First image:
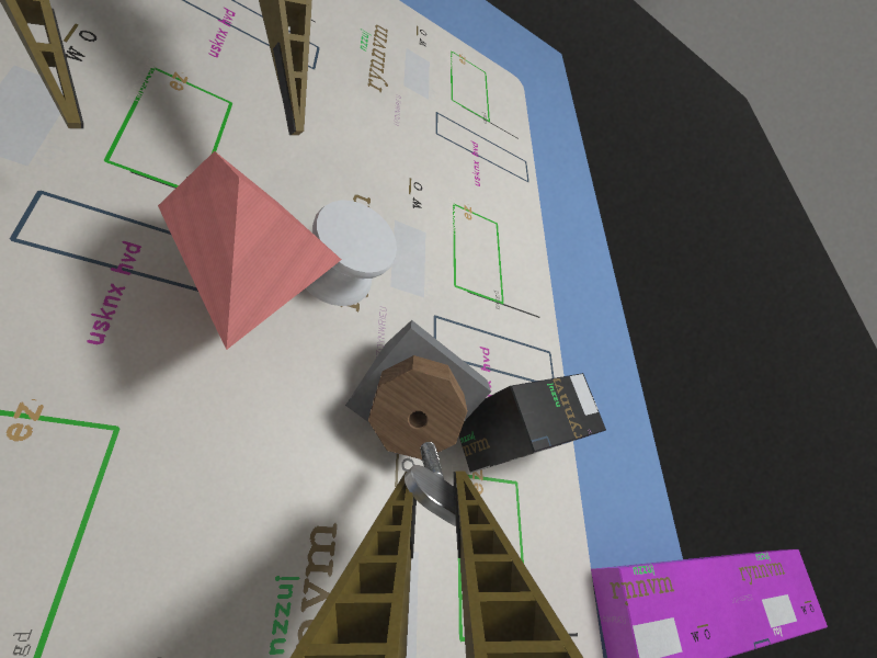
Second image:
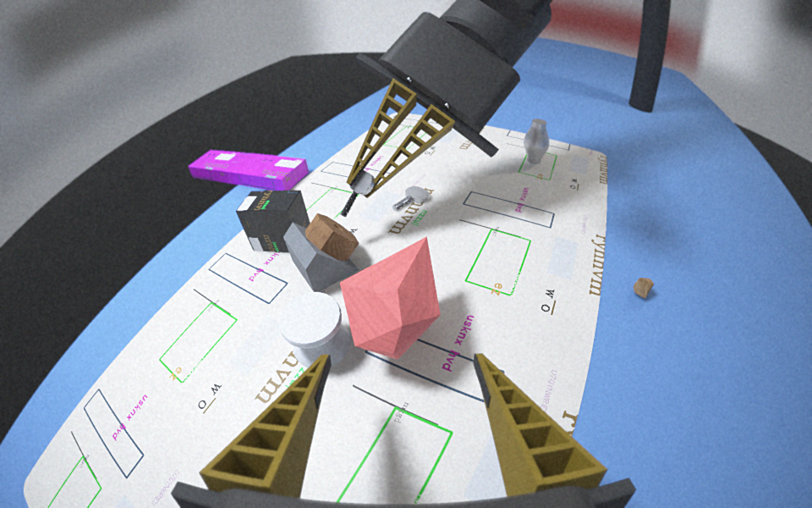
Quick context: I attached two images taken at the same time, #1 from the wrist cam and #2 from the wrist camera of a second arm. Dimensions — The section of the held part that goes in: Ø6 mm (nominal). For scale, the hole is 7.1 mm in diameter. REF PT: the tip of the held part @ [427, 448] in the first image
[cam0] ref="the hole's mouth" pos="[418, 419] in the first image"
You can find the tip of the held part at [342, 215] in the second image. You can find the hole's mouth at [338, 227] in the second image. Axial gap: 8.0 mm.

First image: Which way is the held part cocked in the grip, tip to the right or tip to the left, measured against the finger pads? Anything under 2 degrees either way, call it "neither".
Left
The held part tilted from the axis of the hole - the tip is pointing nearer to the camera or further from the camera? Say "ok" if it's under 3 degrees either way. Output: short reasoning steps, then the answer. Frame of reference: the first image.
If it were straight, the held part would be seen about 30° from end-on
It's seen about 30° from end-on
Its back end leans 30 - 30 = 0°
=> ok
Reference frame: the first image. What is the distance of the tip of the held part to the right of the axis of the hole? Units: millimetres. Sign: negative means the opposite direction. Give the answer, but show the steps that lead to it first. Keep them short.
Tip at [427, 448], hole at [418, 419]
Gap along the axis ≈ 8.0 mm
Pushed straight in, it lands at [427, 438]
Its miss has a component of 9.9 px to the right
Scale that way ≈ 2.54 px/mm
Offset = 9.9 / 2.54 = 3.9 mm
=> +3.9
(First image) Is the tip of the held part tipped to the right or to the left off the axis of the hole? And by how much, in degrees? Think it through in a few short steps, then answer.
Tip at [427, 448]
30 mm back along its center line: [438, 496]
If it were straight, that would be at [428, 496]
The difference has a component of 10.4 px to the right
At about 3.16 px/mm, that's 10.4 / 3.16 = 3.3 mm
Its back end leans asin(3.3 / 30) = 6° that way, so its tip points to the left
=> Left, 6 degrees
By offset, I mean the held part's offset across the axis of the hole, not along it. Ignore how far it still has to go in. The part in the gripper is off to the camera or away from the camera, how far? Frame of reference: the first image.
Away from the camera, 7.8 mm.
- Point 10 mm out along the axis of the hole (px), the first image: [417, 432]
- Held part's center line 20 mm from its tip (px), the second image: [355, 192]
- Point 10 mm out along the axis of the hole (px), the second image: [346, 216]
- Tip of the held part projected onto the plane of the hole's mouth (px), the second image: [337, 224]
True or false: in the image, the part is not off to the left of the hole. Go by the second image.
False
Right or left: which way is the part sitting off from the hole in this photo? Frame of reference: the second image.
left
